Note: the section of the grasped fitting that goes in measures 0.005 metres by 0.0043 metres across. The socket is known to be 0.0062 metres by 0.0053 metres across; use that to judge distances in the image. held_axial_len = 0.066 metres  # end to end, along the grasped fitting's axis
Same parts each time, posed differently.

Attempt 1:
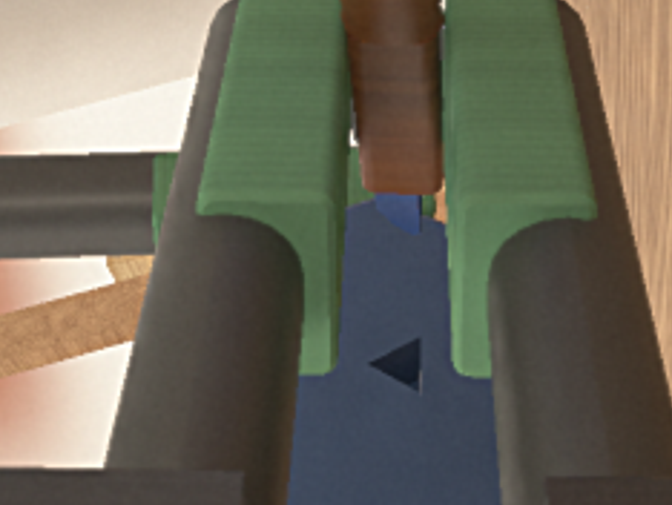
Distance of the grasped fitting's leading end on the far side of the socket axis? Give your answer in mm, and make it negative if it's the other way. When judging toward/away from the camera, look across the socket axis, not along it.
7.1

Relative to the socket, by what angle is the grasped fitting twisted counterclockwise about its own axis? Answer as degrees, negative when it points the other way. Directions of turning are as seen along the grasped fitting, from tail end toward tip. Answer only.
-4
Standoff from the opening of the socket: 13.7 mm

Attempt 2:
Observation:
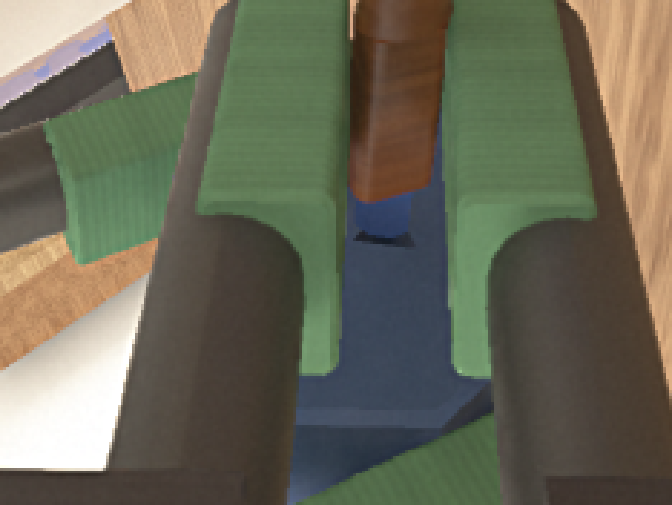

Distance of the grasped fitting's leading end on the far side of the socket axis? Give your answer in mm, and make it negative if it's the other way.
-1.4

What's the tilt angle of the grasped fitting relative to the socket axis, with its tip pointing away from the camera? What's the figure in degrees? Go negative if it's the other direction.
-2

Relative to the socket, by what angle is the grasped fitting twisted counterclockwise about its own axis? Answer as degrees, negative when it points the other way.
-1
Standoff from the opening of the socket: 1.8 mm

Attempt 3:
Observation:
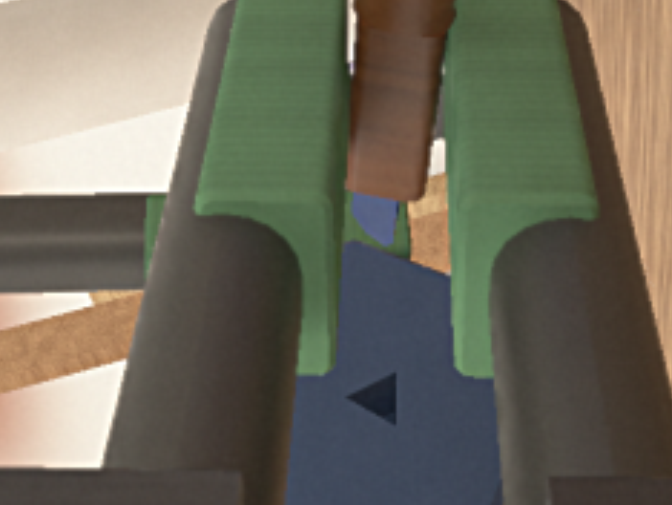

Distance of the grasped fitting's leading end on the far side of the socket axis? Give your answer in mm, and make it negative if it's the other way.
3.0

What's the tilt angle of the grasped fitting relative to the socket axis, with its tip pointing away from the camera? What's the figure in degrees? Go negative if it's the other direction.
-3

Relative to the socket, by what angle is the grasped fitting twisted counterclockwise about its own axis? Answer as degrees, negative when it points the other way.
-9
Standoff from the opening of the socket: 25.5 mm
